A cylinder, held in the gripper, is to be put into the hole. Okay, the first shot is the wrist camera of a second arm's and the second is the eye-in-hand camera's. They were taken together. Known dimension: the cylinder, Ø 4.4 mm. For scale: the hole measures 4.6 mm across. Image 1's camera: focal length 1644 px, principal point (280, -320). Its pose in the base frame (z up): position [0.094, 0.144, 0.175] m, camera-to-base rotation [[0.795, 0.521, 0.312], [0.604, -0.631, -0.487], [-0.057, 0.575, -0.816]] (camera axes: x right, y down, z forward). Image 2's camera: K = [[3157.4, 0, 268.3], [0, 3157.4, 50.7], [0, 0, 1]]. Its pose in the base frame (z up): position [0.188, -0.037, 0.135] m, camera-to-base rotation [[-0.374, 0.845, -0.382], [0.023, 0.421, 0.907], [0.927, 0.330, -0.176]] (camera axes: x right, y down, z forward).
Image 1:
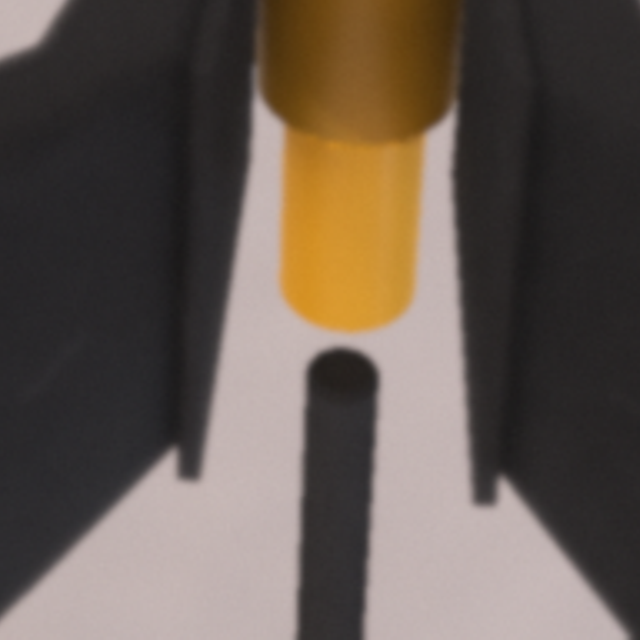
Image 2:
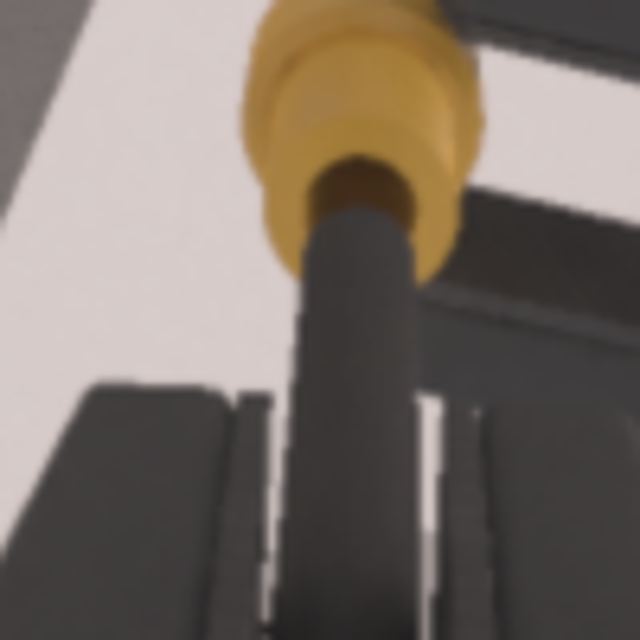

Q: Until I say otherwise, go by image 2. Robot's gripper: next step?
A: It's lined up and straight, so slide it straight in.
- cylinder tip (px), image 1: (342, 369)
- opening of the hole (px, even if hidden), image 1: (347, 281)
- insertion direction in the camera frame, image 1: [0.02, -0.92, -0.39]
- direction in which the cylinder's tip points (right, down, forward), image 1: [0.02, -0.92, -0.39]
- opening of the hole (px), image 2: (360, 210)
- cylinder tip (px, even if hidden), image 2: (359, 260)
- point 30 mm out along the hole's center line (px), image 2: (352, 490)
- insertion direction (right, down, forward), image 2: [0.04, -0.23, 0.97]
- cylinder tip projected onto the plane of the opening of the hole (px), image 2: (360, 210)
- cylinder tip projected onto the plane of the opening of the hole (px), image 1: (347, 281)
